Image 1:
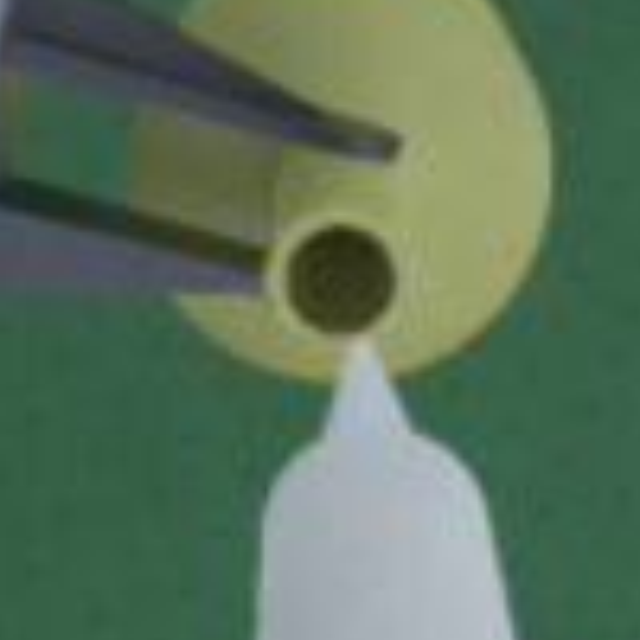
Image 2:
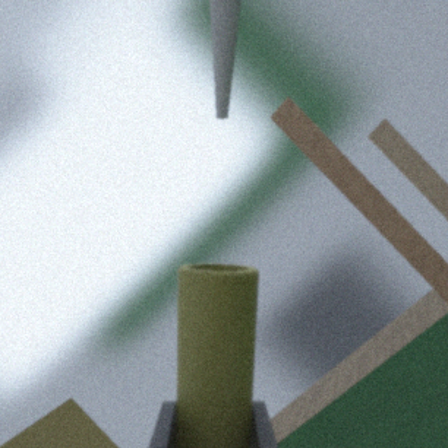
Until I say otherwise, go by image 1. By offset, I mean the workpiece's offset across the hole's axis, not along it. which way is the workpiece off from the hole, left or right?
right
